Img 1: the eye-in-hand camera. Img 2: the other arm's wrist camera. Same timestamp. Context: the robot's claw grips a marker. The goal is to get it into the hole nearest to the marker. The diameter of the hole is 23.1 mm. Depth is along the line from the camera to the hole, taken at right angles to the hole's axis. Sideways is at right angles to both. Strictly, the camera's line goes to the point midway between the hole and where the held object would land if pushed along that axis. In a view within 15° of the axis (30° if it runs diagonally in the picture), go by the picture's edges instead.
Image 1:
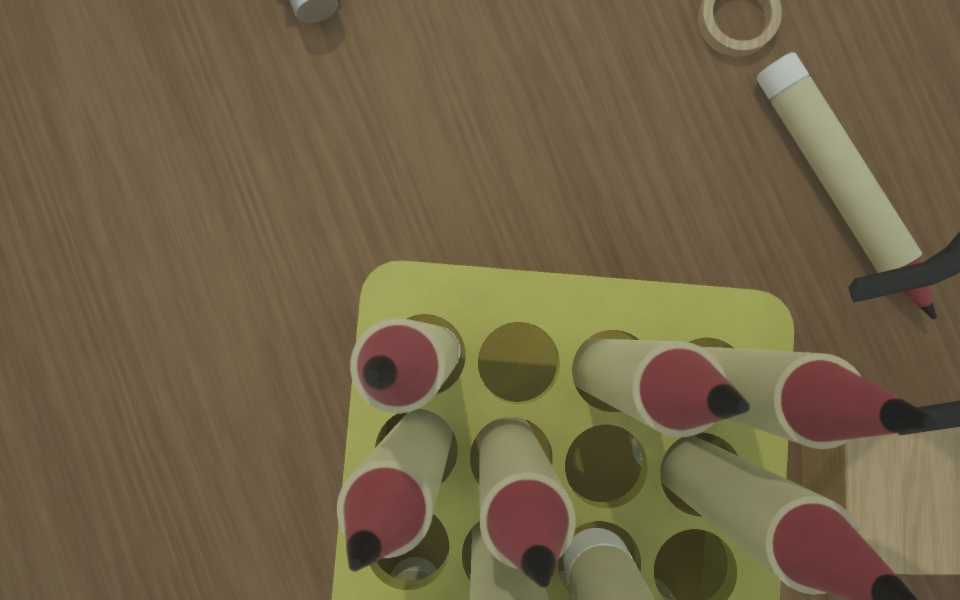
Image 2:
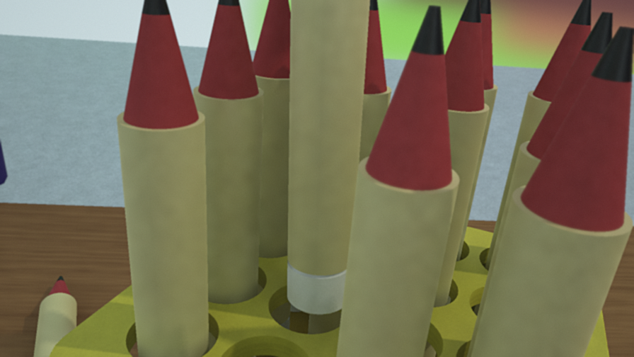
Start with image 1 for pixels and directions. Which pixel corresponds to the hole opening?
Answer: [599, 563]
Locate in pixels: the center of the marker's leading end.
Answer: [595, 559]
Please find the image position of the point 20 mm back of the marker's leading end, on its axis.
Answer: [609, 593]
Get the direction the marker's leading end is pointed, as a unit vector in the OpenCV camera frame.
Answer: [0.02, 0.00, 1.00]
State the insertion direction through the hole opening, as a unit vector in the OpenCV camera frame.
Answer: [0.00, 0.05, 1.00]
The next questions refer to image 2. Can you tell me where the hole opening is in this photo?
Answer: [308, 306]
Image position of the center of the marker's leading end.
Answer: [318, 297]
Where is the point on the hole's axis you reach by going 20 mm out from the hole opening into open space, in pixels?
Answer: [313, 246]
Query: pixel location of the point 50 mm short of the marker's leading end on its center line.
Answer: [325, 127]
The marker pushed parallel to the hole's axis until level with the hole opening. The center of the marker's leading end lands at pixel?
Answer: [317, 305]
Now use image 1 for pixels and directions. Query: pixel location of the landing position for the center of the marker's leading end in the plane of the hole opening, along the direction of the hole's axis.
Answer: [594, 555]
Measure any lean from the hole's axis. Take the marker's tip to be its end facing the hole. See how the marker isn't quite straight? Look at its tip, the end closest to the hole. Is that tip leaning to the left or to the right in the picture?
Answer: Right
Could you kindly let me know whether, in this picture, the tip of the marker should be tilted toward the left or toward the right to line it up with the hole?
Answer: The tip should be tilted toward the left.
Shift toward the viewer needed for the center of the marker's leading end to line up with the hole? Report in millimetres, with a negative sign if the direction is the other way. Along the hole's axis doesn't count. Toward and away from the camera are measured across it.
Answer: -2.6
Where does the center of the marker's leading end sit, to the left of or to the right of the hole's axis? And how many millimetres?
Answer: Left, 0.3 mm
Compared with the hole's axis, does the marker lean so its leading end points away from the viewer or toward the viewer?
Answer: Toward
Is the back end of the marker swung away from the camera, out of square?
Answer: Yes
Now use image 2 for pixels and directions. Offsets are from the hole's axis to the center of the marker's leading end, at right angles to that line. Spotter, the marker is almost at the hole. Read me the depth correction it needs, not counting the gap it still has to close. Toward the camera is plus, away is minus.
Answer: +0.9 mm
